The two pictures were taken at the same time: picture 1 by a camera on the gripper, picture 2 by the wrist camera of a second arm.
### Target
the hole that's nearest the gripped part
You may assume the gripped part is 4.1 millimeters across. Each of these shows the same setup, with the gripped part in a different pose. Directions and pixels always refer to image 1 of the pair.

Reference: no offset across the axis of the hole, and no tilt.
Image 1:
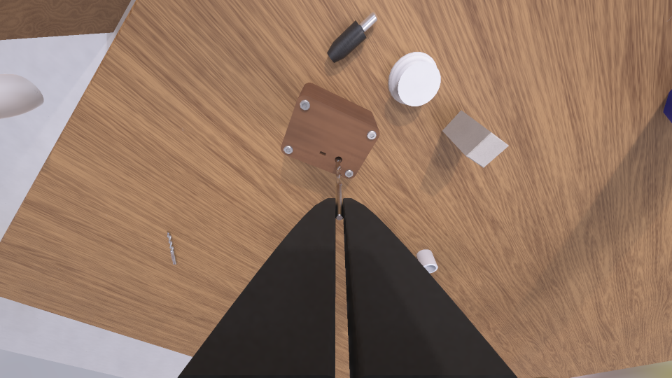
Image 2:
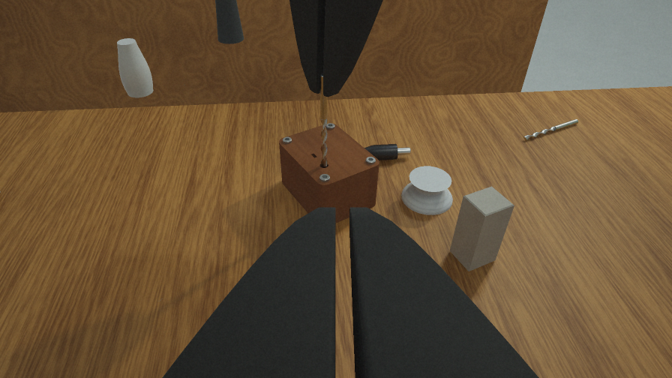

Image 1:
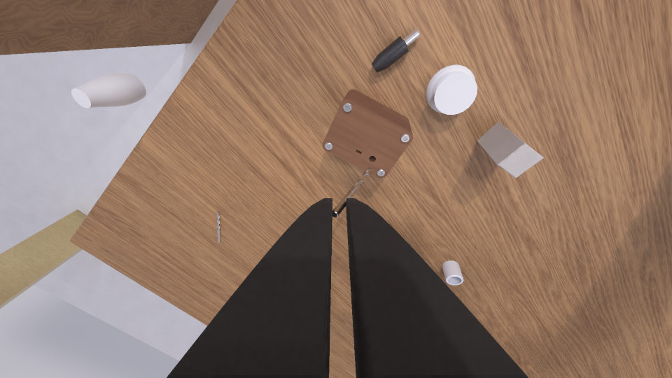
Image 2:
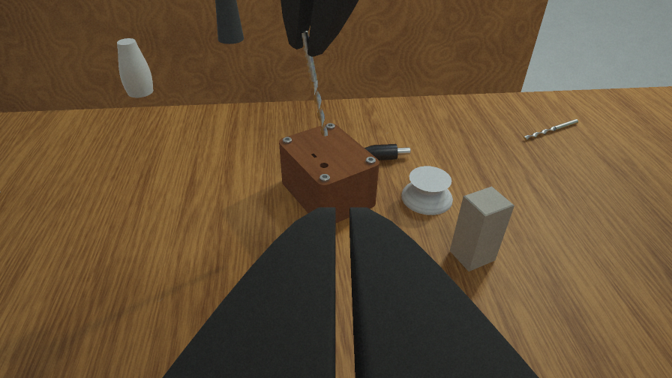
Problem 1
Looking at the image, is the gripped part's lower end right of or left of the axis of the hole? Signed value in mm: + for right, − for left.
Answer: -0.9
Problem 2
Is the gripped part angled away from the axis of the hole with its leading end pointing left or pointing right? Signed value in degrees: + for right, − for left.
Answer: 15
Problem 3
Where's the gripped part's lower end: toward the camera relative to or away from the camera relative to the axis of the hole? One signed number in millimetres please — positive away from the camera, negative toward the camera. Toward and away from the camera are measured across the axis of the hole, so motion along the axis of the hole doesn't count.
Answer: -2.3
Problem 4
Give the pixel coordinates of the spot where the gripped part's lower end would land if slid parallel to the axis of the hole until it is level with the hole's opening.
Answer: (371, 156)

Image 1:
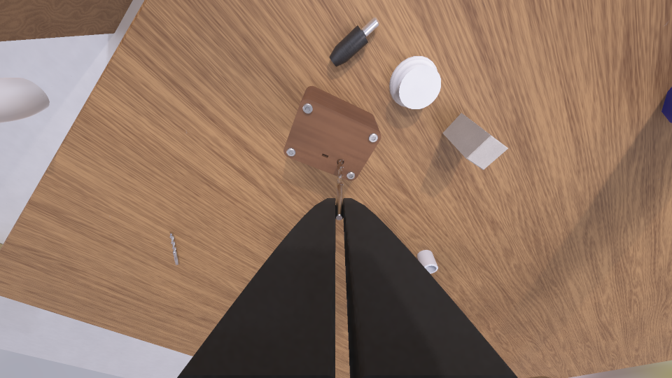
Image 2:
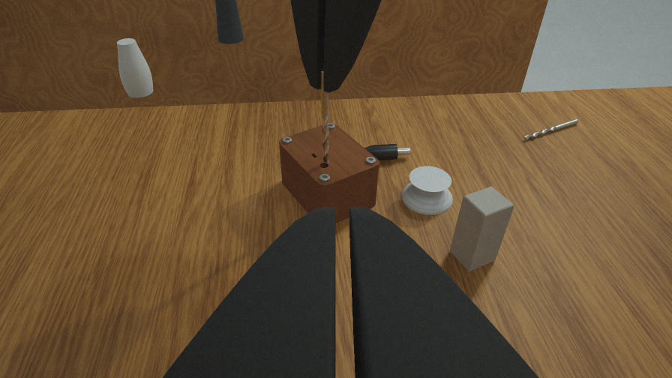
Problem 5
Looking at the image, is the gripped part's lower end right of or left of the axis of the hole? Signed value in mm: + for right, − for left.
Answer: 0.1
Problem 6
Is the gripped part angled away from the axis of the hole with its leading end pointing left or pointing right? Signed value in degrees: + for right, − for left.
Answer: 2
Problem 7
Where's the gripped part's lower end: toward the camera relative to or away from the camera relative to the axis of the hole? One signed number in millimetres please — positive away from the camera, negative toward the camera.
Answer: -2.5
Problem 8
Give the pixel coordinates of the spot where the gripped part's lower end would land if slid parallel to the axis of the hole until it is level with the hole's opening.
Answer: (340, 159)
